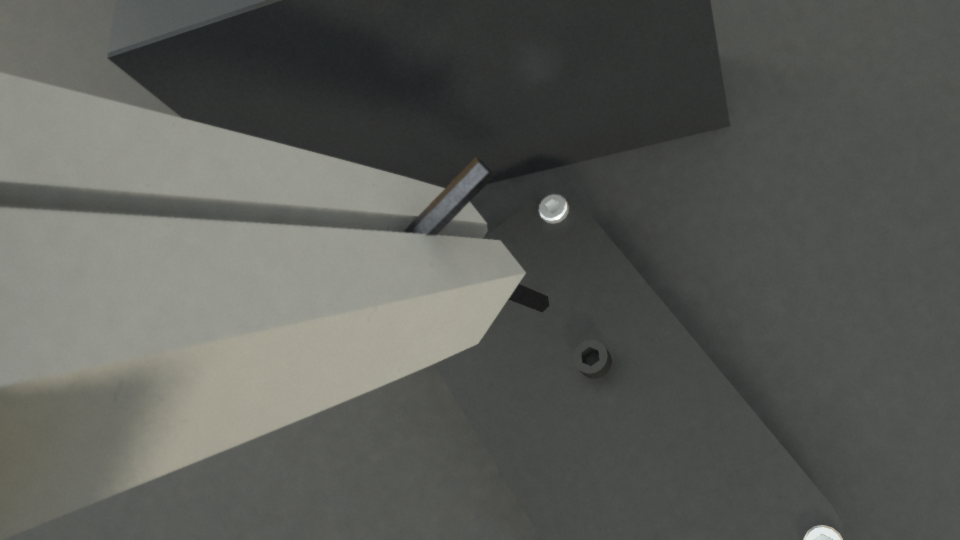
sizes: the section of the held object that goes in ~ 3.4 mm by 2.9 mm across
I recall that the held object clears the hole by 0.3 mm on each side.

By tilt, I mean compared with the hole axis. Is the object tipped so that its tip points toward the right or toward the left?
Its tip points toward the right.

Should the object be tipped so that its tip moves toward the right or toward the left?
Its tip should move toward the left.

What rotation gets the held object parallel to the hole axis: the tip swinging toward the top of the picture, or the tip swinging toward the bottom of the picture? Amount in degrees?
down, 8°

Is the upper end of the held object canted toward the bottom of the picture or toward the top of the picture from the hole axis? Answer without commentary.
down

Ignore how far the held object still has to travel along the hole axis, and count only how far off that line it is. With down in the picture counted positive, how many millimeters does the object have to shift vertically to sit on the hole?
1.6 mm

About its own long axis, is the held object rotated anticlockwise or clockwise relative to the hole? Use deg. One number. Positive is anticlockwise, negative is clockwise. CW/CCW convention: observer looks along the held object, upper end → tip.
2
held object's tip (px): (541, 303)
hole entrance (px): (590, 356)
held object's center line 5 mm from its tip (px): (529, 298)
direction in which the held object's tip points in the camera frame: [0.48, 0.21, 0.85]
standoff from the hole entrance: 28.8 mm
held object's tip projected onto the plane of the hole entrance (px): (581, 350)
